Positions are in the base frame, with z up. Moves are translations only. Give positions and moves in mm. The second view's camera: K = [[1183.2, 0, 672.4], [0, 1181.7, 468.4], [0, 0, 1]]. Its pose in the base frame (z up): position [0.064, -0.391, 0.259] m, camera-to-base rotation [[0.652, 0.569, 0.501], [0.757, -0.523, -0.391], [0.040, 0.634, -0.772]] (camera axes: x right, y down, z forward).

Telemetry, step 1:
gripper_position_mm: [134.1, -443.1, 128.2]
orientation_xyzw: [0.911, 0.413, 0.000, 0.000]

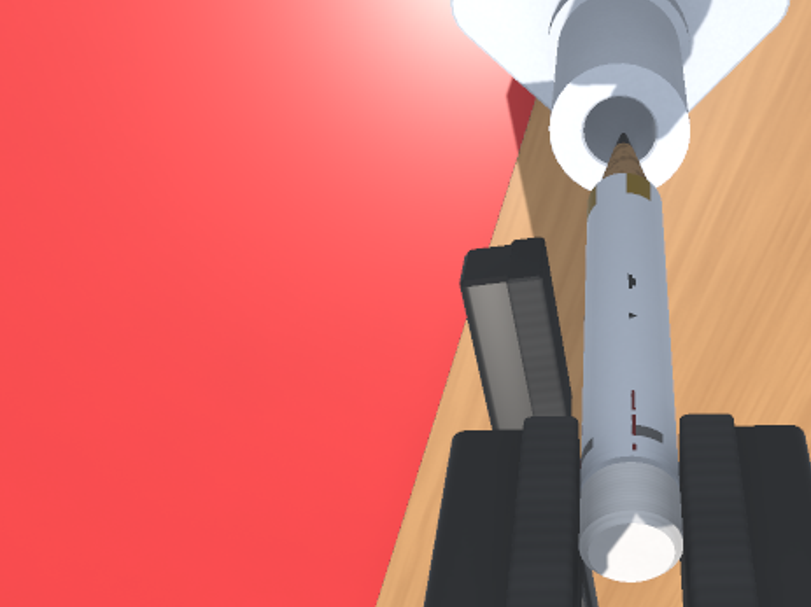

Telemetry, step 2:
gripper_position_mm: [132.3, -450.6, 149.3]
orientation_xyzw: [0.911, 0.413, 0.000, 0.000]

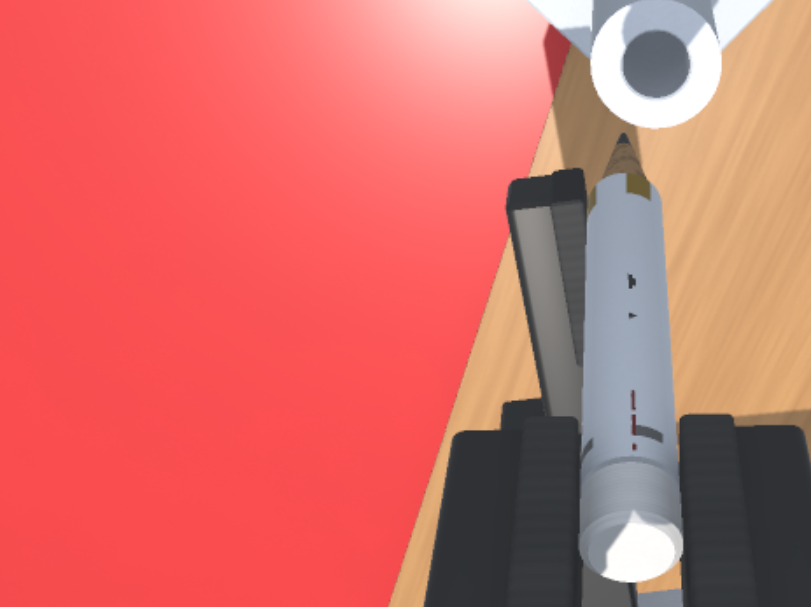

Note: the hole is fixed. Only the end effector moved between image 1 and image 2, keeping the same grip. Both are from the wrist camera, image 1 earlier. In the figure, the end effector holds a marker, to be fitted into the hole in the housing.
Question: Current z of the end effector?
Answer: 149.3 mm
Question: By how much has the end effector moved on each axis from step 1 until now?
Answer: [-1.8, -7.5, 21.1]
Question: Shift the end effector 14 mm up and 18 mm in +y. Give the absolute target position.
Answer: [132.3, -432.6, 163.3]
